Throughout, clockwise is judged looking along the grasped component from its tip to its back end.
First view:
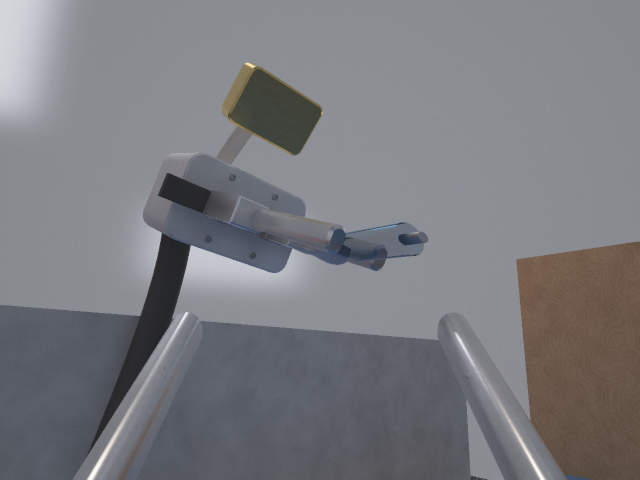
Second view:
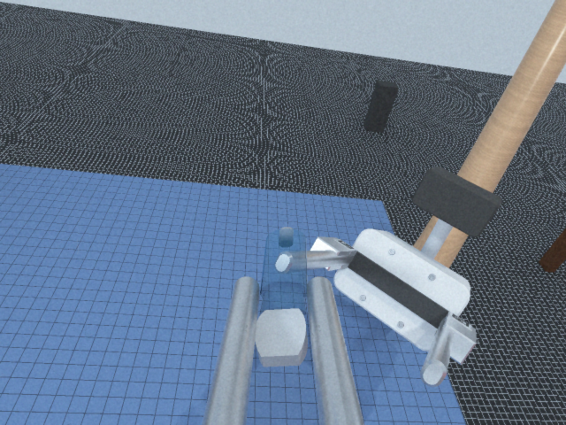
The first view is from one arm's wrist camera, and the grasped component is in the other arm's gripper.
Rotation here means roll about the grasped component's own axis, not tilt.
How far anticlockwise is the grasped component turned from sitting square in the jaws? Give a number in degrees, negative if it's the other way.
-7
